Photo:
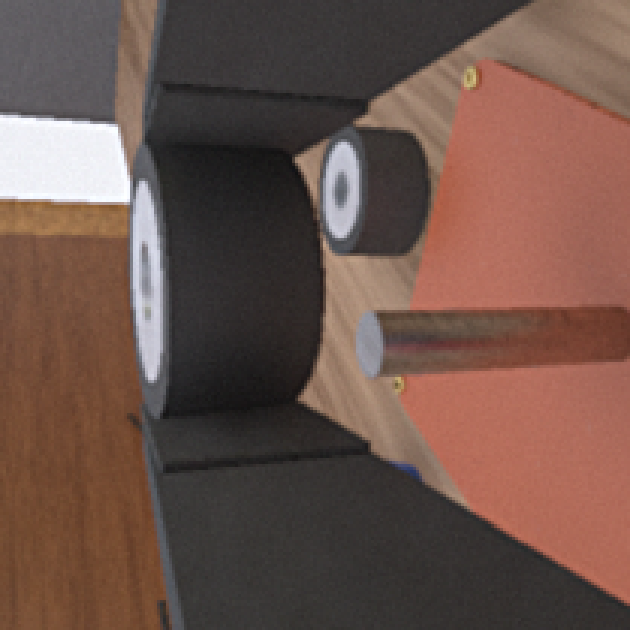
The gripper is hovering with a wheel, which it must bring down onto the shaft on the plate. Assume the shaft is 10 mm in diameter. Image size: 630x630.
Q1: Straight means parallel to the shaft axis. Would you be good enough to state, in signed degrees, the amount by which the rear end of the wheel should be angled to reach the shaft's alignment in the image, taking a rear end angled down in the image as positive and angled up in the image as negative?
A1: -3°
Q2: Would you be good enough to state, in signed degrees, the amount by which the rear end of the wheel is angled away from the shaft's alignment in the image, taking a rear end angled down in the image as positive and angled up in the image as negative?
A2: +3°
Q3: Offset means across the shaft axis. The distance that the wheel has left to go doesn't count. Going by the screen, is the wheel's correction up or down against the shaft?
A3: The correction is down on the screen.
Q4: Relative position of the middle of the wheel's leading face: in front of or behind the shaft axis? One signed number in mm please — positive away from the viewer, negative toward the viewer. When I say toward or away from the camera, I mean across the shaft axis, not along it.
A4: 4.0
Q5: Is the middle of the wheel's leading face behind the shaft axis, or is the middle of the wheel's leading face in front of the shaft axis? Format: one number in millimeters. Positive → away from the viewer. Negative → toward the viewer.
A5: 4.0
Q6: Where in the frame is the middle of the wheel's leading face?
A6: [282, 275]
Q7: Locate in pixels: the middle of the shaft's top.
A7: [368, 344]
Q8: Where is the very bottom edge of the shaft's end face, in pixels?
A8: [369, 377]
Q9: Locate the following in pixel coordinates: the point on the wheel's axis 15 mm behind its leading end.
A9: [178, 280]
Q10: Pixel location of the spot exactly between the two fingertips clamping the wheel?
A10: [216, 278]
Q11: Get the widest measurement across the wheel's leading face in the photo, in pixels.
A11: 255 px
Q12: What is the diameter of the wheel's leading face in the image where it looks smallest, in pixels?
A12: 77 px
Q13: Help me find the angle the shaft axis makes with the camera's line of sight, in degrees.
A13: 66°
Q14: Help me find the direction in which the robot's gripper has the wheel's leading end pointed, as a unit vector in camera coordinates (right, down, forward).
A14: [0.89, -0.05, 0.45]
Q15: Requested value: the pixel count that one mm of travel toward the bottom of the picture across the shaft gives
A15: 6.7
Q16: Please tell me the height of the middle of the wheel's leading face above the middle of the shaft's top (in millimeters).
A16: 11.9 mm
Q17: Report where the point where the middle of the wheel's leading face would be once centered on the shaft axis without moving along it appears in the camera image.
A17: [292, 348]
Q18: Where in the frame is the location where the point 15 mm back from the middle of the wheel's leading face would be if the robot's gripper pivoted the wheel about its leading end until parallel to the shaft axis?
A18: [178, 275]
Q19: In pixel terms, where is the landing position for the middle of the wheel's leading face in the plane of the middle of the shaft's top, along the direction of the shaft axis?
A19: [356, 275]
